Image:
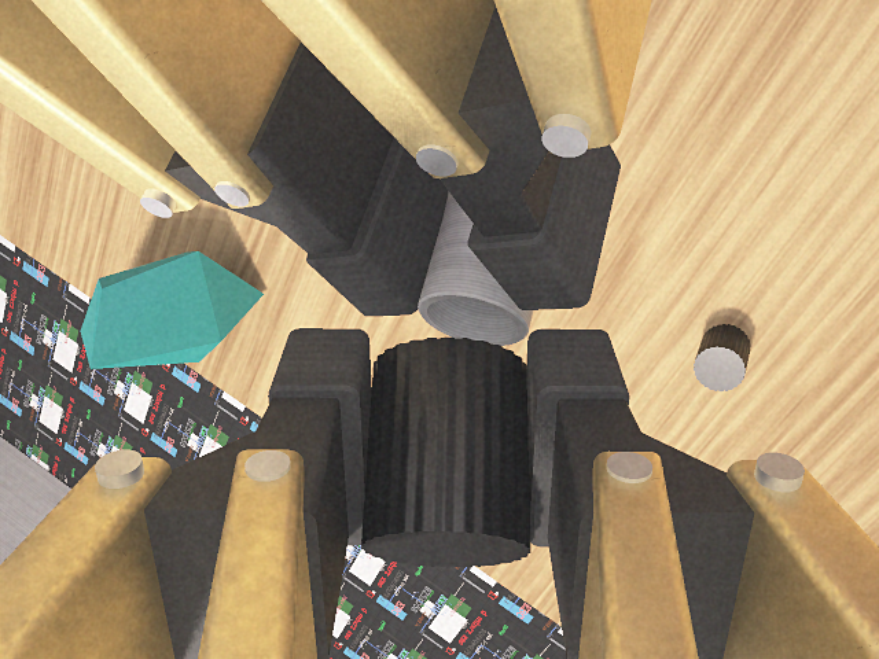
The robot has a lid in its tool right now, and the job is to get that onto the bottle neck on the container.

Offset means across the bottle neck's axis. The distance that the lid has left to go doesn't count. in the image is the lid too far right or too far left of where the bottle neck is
too far left
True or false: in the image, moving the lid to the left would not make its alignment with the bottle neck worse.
False
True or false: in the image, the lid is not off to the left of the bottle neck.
False
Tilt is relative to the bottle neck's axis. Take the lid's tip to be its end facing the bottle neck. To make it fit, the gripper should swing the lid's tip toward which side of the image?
Right
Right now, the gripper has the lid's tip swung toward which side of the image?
Left
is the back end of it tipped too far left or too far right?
right
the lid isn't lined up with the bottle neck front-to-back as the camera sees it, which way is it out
forward, toward the camera
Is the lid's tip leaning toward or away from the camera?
It's leaning away from the camera.
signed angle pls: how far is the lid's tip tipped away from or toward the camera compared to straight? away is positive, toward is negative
+3.8°
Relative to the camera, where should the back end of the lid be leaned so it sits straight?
Away from the camera
